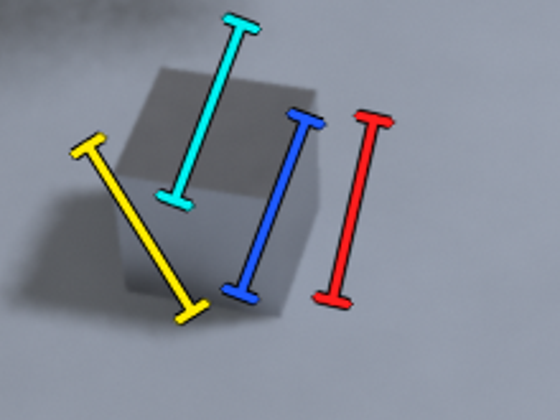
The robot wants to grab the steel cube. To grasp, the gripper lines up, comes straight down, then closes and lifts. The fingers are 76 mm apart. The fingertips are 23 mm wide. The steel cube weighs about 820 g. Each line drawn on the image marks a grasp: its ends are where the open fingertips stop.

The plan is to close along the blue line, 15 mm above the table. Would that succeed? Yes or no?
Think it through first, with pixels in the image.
Open fingertips: (240, 294) and (306, 118)
Way in: clear.
The fingers overlap it by 32 mm from their tips.
Width at the pads: 47 mm
Once gripped, the pads press on it head-on.
Weight: about 820 g
Center of mass: (220, 191), 17 mm horizontally from the middle of where it's gripped
The pads can hold that.
Answer: Yes
